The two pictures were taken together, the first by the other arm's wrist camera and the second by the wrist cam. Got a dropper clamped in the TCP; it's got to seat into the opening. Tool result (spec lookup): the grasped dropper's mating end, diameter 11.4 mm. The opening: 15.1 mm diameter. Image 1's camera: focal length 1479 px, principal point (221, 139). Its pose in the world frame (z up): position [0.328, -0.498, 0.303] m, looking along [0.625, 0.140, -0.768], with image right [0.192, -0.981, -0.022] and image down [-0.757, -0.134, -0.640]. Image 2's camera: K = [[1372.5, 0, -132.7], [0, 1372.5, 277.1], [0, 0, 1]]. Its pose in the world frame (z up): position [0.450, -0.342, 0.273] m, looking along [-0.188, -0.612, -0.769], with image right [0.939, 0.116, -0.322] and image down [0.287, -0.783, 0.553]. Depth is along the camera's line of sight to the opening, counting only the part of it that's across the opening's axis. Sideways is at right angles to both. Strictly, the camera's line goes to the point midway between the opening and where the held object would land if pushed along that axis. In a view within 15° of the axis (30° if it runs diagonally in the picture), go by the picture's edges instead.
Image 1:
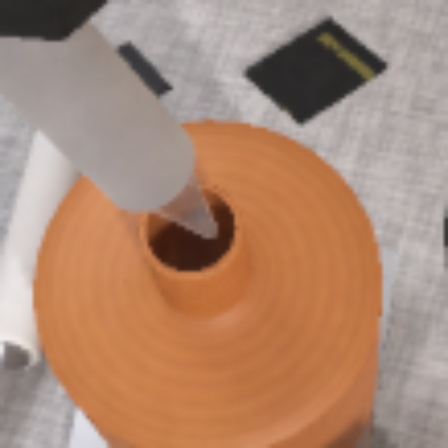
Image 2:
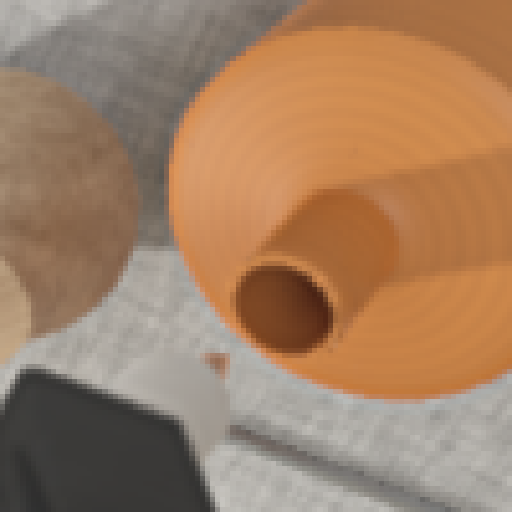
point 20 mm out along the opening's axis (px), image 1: (177, 186)
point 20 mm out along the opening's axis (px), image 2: (225, 377)

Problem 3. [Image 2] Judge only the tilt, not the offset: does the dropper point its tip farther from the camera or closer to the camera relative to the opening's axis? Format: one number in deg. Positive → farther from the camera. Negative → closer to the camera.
19

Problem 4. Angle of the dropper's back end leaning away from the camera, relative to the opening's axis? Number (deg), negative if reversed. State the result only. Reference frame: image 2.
-19
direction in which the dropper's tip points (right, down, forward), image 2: [0.48, -0.19, 0.86]
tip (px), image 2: (222, 359)
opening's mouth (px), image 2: (282, 310)

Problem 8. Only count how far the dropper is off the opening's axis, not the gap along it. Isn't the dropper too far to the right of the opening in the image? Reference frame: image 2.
No
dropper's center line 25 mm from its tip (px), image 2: (171, 407)
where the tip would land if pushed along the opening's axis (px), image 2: (251, 326)
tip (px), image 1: (211, 232)
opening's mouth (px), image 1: (190, 228)
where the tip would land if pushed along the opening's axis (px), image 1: (216, 252)
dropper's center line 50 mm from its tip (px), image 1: (67, 80)
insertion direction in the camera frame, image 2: [0.59, -0.44, 0.67]

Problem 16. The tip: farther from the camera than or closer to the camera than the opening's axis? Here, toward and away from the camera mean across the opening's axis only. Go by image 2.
farther

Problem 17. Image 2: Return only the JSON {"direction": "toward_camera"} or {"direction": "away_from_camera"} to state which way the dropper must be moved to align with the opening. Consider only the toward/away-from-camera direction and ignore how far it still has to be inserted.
{"direction": "toward_camera"}
